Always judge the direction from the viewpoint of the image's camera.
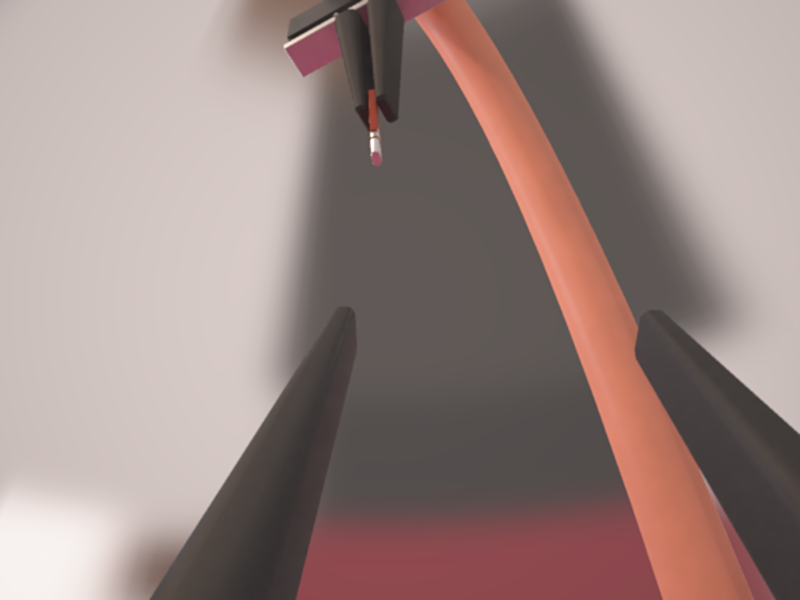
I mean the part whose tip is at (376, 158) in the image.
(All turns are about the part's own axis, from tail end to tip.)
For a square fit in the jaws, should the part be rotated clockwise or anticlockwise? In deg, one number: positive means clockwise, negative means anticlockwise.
-17
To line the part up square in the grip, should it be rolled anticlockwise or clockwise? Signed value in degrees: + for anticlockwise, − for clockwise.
17
